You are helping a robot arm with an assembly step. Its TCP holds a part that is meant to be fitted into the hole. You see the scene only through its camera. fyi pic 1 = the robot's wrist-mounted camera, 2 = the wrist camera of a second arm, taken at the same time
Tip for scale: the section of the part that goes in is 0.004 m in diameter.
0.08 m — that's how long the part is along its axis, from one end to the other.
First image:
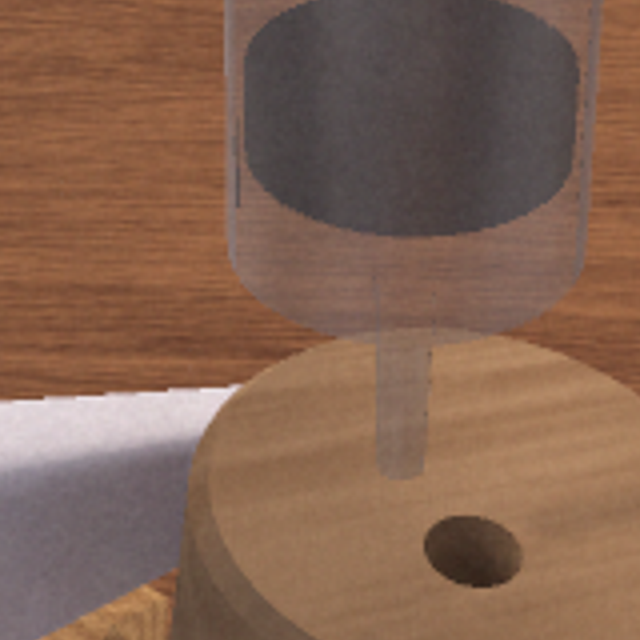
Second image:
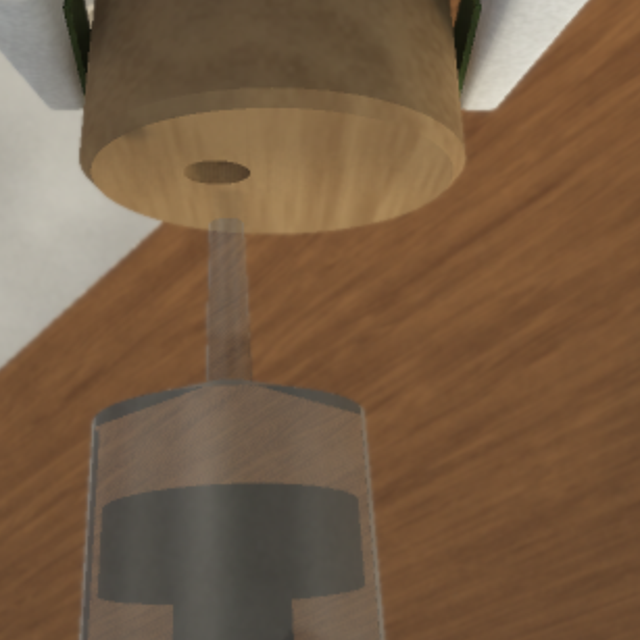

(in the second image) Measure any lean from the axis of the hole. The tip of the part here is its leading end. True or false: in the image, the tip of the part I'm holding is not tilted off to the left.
False
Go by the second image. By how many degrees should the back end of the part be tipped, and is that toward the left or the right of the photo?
2°, toward the left.
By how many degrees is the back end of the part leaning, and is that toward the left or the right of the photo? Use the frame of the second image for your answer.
2°, toward the right.
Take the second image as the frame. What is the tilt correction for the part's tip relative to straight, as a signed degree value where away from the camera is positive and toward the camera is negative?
-6°
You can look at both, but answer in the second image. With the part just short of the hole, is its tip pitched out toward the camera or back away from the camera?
Back away from the camera
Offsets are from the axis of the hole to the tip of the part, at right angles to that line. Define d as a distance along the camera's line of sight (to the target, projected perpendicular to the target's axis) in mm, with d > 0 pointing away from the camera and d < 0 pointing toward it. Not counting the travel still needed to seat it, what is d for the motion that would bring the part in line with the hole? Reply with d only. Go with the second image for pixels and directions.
6
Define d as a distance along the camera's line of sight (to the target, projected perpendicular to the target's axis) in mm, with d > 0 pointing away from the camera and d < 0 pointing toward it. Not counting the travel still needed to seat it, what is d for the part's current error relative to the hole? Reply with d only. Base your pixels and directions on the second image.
-6
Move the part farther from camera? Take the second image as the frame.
Yes
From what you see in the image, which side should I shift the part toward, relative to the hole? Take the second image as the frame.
The left
